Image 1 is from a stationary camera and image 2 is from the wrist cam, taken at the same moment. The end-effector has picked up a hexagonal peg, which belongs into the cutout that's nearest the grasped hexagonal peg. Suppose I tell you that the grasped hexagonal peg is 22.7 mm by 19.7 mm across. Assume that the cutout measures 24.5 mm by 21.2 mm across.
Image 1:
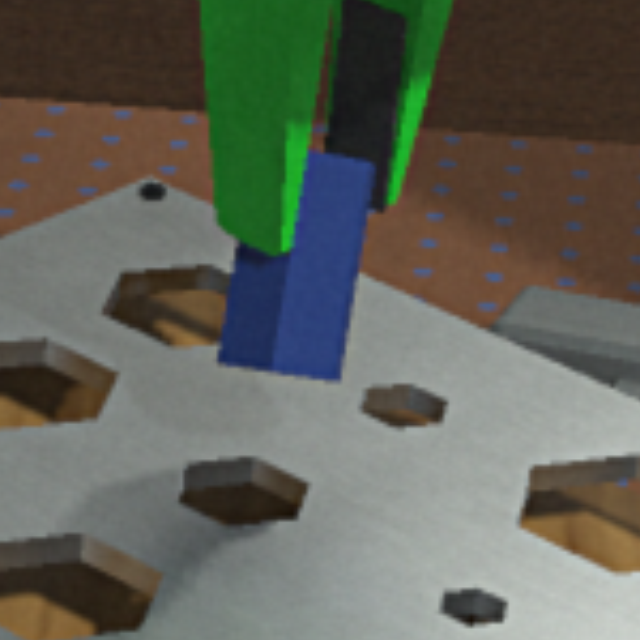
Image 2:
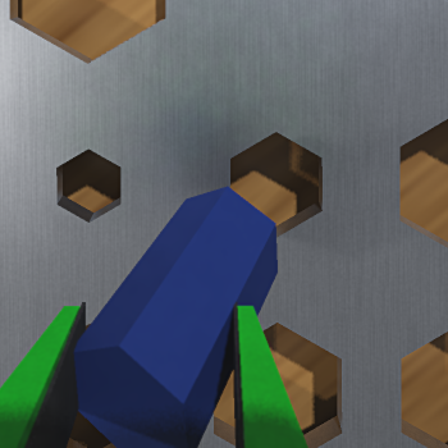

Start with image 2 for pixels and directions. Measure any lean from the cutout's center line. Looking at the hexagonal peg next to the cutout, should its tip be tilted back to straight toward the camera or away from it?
Its tip should be tilted back away from the camera.
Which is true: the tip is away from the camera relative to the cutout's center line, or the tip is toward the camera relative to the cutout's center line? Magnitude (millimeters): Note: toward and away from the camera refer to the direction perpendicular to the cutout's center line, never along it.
1.7 mm away
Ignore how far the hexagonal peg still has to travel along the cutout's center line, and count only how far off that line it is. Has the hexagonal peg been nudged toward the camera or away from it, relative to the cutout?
Away from it
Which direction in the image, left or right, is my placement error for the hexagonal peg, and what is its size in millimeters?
Left, 11.2 mm
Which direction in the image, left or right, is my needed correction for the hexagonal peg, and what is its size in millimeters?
Right, 11.2 mm
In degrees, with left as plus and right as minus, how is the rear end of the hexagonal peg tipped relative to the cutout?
+27°
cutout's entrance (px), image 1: x=240, y=491
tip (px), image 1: x=278, y=373
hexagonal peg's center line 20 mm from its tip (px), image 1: x=298, y=255
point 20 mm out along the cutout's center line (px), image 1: x=252, y=386
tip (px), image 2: x=230, y=234
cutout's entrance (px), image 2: x=276, y=184
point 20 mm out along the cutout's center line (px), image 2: x=286, y=225
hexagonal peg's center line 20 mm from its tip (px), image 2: x=183, y=313
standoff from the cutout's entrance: 17.2 mm
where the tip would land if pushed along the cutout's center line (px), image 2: x=229, y=198
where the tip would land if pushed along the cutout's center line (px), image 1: x=269, y=461
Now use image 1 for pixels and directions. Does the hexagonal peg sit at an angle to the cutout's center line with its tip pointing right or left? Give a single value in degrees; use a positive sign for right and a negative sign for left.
-3
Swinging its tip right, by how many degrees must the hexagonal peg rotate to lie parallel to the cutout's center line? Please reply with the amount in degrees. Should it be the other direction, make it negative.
3
